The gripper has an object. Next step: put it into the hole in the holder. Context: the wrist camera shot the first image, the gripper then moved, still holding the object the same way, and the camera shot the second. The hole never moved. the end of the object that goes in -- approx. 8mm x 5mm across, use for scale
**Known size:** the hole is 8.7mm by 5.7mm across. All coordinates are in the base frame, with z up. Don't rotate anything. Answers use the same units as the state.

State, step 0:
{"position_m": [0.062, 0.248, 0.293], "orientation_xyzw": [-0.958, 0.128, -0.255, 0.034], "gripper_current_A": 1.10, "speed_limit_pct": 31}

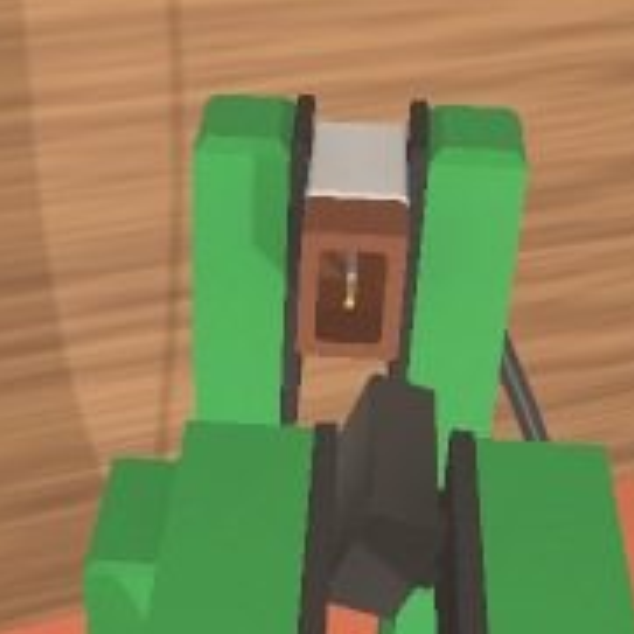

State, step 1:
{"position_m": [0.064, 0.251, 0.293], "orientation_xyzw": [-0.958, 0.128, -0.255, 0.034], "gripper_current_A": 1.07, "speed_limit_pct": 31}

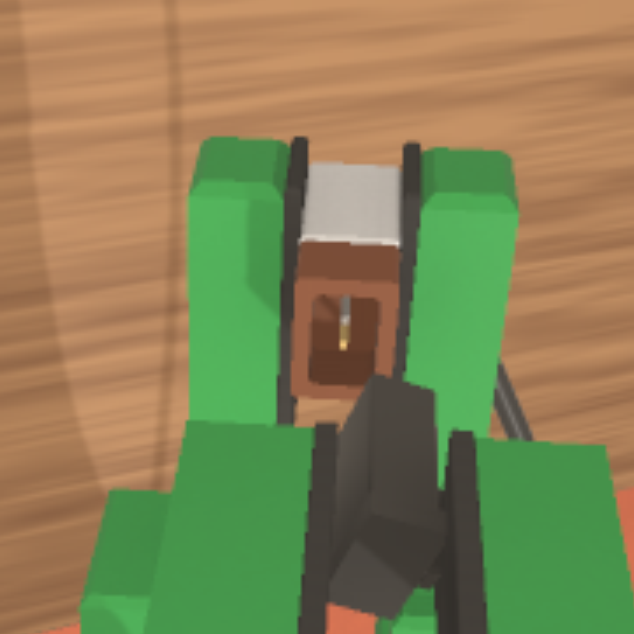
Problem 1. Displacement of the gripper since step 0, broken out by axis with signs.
[0.002, 0.003, 0.000]
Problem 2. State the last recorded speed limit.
31%
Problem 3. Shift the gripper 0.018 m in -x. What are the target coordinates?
[0.046, 0.251, 0.293]
